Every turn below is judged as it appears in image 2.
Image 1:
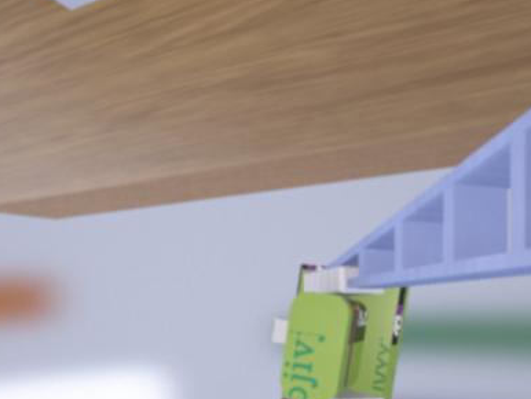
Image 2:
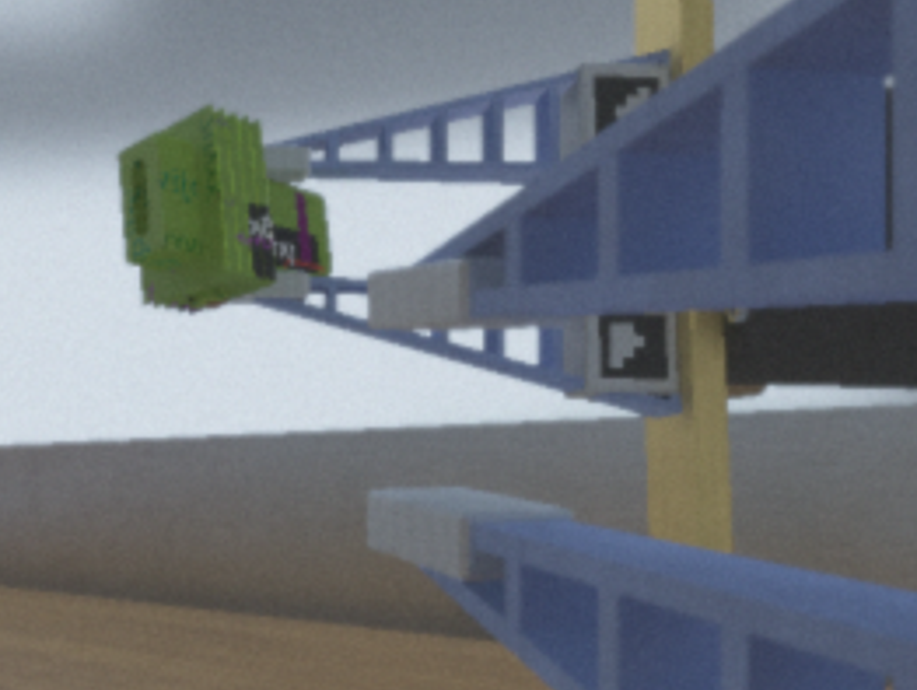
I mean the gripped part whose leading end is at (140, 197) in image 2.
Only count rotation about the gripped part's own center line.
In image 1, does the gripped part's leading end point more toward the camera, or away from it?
away
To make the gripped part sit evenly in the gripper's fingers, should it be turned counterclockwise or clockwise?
clockwise
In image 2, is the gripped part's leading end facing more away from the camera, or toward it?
toward
